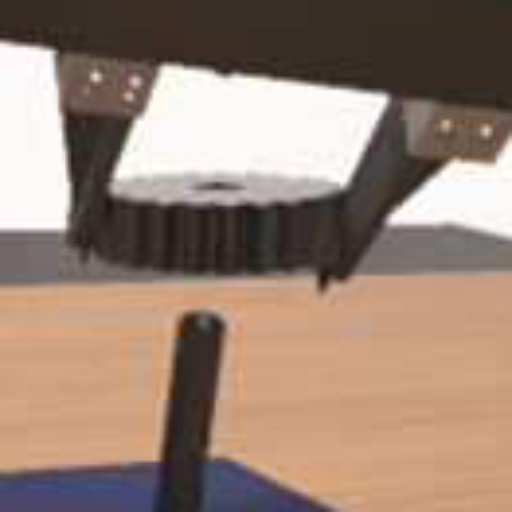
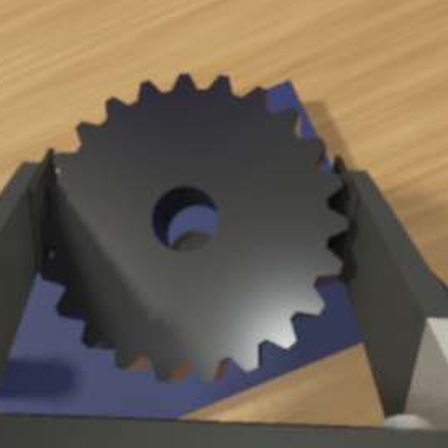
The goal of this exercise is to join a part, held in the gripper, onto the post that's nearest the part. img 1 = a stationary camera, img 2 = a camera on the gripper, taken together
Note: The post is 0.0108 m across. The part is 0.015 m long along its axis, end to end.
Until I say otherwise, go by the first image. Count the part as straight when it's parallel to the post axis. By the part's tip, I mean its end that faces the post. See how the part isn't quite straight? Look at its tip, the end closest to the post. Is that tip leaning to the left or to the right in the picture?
Right
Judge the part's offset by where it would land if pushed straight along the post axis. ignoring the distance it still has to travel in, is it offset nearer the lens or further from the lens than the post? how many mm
further from the lens, 2.0 mm
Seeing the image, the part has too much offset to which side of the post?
The right
